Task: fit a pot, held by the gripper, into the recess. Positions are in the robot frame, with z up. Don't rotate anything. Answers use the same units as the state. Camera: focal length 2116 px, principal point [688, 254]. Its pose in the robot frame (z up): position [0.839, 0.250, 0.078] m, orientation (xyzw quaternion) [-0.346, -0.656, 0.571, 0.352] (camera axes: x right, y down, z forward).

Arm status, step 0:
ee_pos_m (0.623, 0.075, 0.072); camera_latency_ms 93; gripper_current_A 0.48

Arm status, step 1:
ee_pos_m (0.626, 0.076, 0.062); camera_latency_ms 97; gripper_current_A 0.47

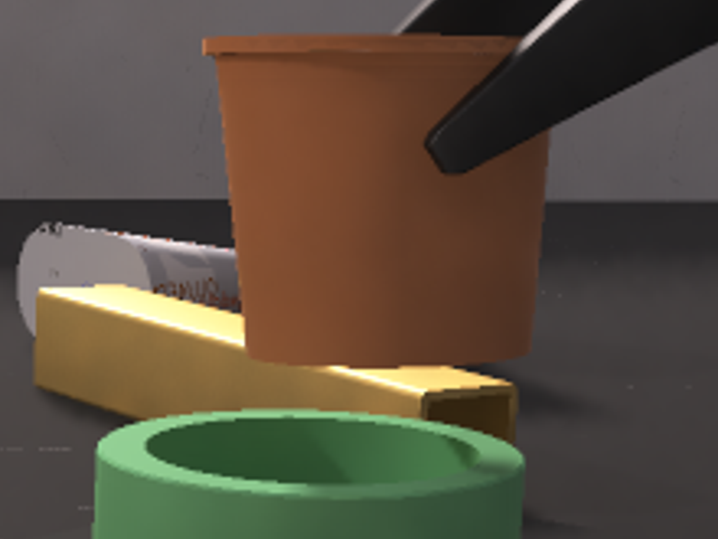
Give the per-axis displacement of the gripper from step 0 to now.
(0.003, 0.001, -0.010)
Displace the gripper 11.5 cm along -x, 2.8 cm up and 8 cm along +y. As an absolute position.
(0.511, 0.156, 0.090)
